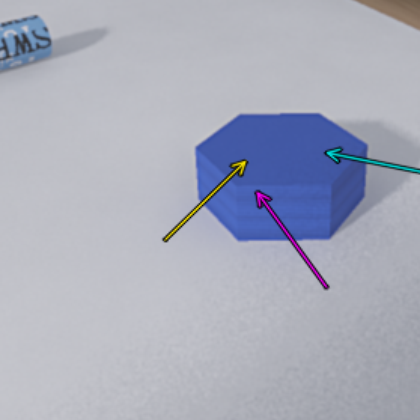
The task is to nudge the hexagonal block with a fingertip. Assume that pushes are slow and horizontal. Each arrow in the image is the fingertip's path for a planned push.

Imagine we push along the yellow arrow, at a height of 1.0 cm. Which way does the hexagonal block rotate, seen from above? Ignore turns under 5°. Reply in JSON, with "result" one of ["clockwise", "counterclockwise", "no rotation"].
{"result": "clockwise"}
